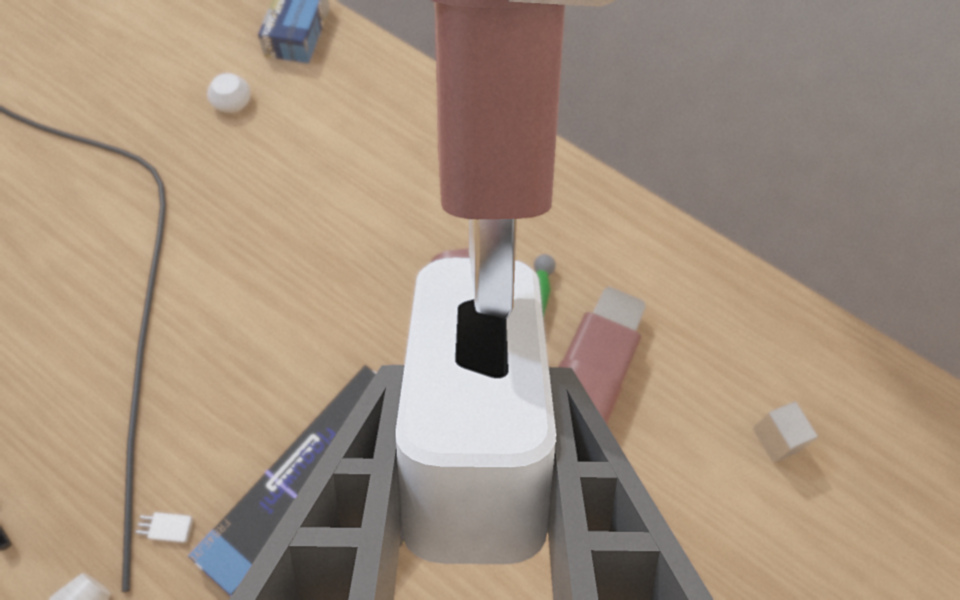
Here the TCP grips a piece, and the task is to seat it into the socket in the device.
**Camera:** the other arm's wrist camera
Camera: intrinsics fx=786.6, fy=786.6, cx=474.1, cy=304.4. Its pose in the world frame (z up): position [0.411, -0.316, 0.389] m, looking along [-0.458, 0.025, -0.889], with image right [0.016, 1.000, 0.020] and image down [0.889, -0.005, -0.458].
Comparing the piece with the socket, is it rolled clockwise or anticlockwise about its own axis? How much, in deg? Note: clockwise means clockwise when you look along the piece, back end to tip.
Anticlockwise, 4°

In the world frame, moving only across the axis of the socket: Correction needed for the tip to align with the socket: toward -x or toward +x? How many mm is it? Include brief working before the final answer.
Move to the right ≈ -1.2 mm, along [0.04, 1.00, 0.02]
Move further from the camera ≈ -2.4 mm, along [-0.87, 0.05, -0.50]
x: -1.2 × 0.04 + -2.4 × -0.87 = 2.0 mm
Answer: +x, 2.0 mm

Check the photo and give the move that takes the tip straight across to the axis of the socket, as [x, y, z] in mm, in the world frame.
[2.0, -1.3, 1.1]

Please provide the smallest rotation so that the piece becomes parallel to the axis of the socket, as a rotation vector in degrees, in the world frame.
[0, 0, 0]

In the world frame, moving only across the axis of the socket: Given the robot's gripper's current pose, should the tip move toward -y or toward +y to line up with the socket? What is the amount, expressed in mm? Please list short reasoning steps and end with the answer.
Move to the right ≈ -1.2 mm, along [0.04, 1.00, 0.02]
Move further from the camera ≈ -2.4 mm, along [-0.87, 0.05, -0.50]
y: -1.2 × 1.0 + -2.4 × 0.05 = -1.3 mm
Answer: -y, 1.3 mm

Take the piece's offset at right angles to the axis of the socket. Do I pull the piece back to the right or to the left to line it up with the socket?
left

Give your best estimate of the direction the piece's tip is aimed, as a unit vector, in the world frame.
[0.50, 0.00, -0.87]

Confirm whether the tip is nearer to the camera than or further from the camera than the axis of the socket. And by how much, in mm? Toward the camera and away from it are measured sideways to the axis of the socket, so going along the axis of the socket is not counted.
Further, 2.4 mm

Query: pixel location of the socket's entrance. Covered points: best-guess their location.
(481, 332)

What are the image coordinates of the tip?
(488, 287)

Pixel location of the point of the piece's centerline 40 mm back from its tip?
(493, 66)

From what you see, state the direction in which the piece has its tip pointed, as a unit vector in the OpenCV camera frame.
[-0.01, 0.84, 0.54]

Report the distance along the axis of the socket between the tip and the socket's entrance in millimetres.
8.5 mm

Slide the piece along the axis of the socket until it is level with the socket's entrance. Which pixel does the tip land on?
(488, 325)

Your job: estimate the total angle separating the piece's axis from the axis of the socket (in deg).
0°
